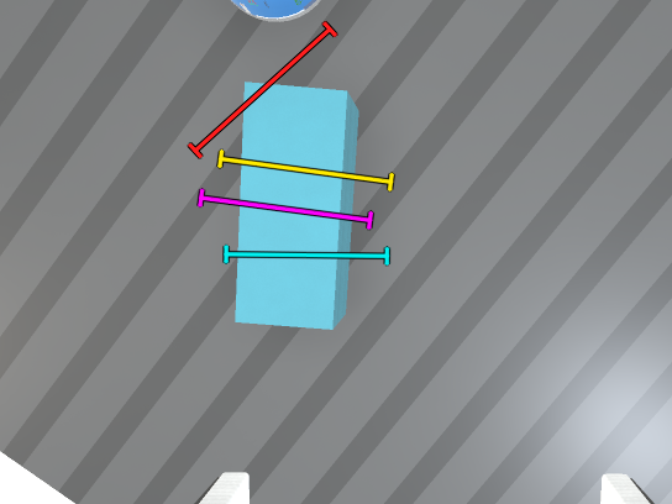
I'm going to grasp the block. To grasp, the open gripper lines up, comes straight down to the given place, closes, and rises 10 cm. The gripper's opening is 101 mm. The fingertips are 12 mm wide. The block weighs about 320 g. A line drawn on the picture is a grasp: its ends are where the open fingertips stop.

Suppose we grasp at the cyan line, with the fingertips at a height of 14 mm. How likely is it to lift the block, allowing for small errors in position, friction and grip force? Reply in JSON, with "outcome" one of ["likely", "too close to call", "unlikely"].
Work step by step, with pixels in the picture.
Open fingertips: (226, 254) and (387, 256)
Way in: clear.
The fingers overlap it by 36 mm from their tips.
Width at the pads: 55 mm
Once gripped, the pads press on it head-on.
Weight: about 320 g
Center of mass: (300, 210), 28 mm horizontally from the middle of where it's gripped
The pads can hold that.
Answer: {"outcome": "likely"}
